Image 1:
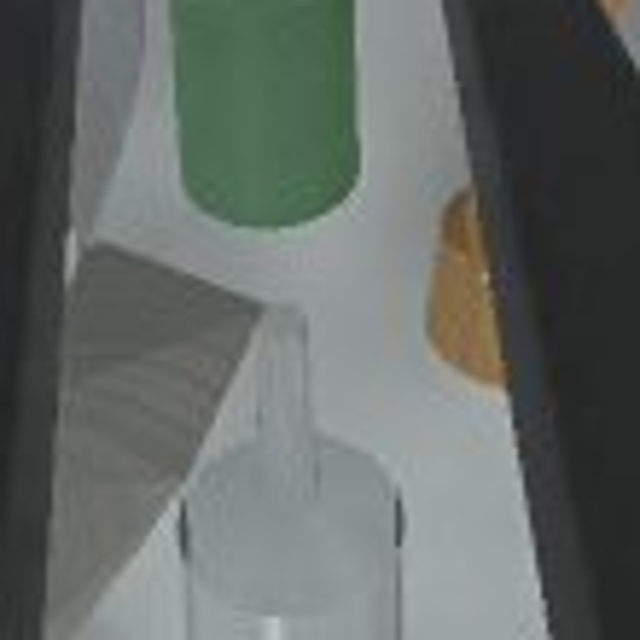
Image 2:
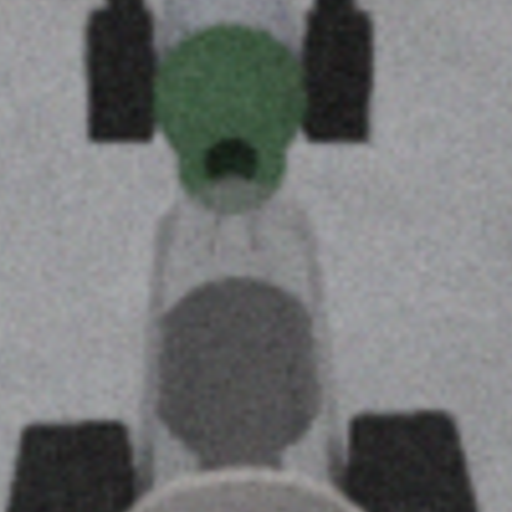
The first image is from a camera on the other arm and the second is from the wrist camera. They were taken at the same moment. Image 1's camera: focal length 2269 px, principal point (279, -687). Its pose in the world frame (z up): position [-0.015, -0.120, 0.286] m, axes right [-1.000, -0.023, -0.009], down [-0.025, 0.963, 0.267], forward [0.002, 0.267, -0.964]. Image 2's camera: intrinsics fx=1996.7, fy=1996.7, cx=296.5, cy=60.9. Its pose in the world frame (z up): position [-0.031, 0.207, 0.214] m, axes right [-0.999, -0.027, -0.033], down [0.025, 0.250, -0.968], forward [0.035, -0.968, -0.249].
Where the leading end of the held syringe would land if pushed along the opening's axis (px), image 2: (232, 152)
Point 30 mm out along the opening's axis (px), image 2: (233, 264)
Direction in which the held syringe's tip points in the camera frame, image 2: [-0.04, -0.30, 0.95]
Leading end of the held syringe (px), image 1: (280, 320)
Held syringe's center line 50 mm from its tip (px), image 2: (238, 399)
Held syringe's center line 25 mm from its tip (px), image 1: (293, 581)

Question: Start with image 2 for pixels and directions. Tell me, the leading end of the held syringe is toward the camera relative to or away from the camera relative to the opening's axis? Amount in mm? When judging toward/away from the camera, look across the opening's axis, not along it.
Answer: Toward, 1.3 mm
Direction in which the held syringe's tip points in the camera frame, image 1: [-0.04, -0.95, -0.32]
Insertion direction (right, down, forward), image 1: [-0.04, -0.95, -0.32]
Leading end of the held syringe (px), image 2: (233, 192)
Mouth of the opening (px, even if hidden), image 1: (270, 166)
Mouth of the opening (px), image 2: (231, 163)
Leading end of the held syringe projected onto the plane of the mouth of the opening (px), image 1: (272, 178)
